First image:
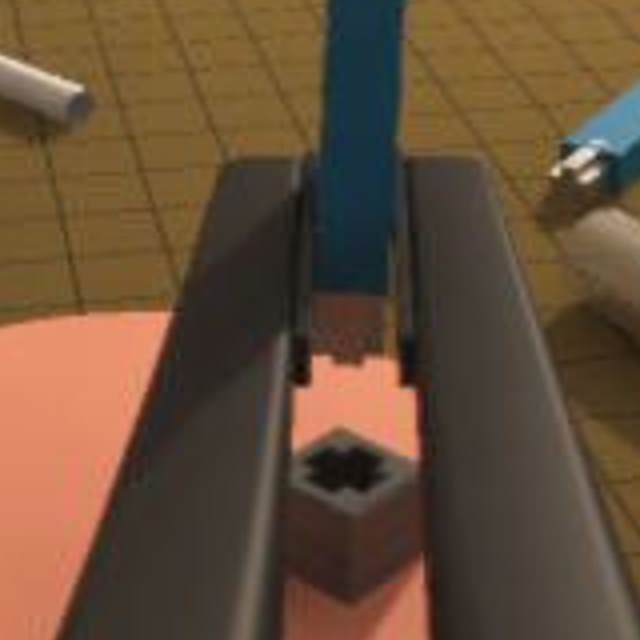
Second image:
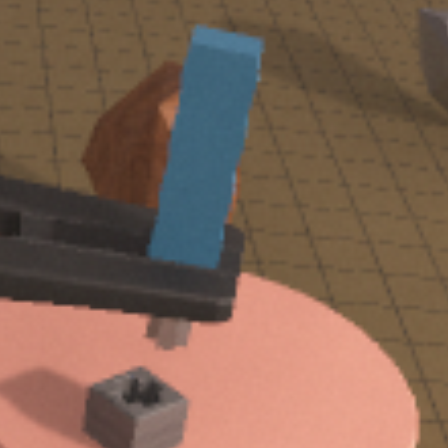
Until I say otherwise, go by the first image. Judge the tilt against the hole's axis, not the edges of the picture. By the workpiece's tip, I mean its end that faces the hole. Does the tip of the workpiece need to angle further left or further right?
Further right

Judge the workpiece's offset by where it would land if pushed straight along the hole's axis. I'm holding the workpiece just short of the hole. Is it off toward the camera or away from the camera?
It's off away from the camera.

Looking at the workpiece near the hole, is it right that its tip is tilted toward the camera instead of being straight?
Yes

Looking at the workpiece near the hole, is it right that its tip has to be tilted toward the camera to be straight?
No
